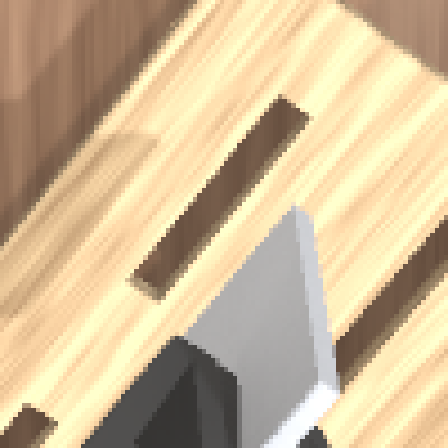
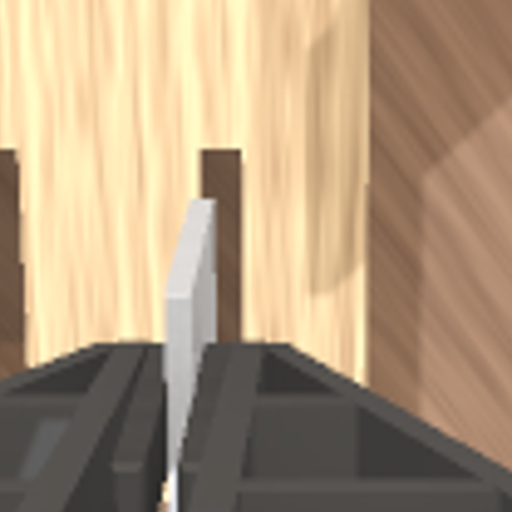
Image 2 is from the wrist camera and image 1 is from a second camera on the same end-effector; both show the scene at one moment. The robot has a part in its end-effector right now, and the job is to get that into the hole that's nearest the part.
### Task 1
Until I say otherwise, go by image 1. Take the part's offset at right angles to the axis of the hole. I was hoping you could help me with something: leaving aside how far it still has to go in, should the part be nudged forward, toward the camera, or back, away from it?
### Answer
forward

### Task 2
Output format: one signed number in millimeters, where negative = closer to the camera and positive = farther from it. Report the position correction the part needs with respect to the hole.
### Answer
-1.1
